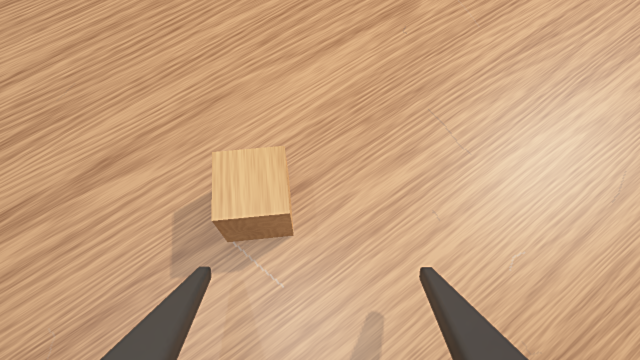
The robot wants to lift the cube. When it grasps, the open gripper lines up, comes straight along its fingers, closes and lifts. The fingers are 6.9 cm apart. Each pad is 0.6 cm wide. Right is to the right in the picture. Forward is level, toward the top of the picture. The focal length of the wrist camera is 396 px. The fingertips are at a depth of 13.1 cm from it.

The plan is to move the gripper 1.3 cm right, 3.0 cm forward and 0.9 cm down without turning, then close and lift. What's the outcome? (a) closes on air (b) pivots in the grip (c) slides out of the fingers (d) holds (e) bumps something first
e

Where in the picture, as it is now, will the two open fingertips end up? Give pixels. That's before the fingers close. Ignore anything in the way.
(258, 199) and (438, 200)

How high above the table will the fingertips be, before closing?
1.0 cm
